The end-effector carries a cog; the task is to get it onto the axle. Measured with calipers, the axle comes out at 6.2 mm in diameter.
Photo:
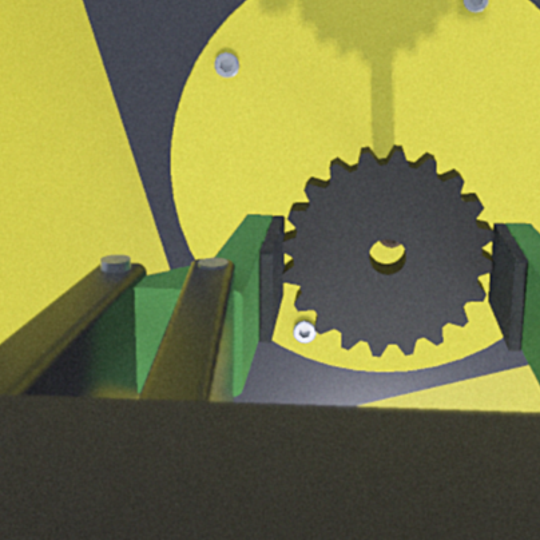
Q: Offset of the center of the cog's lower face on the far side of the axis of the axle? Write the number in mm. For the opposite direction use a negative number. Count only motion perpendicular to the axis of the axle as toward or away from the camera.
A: -0.2

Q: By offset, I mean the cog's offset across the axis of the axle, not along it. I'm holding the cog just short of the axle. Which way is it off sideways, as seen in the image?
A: Left.

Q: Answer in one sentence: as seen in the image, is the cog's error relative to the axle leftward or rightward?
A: Its error is leftward.
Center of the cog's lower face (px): (386, 246)
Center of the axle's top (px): (391, 236)
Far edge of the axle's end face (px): (392, 244)
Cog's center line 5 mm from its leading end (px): (387, 253)
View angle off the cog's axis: 17°
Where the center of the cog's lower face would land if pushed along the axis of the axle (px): (385, 236)
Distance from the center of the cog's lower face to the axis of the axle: 1.4 mm
